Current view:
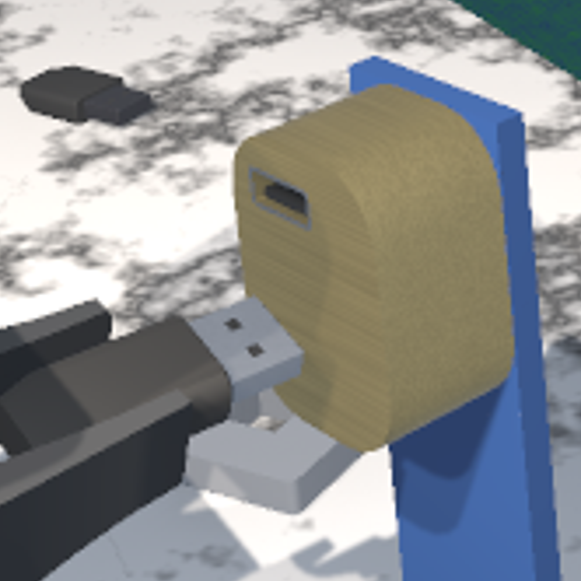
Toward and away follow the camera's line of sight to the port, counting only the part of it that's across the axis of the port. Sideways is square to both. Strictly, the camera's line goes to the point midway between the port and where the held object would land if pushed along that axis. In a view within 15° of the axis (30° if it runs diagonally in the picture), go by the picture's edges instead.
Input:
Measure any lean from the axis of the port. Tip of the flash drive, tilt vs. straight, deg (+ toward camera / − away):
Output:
2°

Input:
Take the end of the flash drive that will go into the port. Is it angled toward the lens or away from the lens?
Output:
Toward the lens

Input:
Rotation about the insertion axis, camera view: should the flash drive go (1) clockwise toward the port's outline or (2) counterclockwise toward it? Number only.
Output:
2

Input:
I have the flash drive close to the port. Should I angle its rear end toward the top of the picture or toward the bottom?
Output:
Bottom

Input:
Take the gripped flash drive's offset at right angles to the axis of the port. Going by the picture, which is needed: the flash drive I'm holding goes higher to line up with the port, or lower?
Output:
higher

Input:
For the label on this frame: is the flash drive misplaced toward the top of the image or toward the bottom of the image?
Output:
Bottom

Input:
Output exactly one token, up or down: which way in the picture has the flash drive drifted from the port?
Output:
down
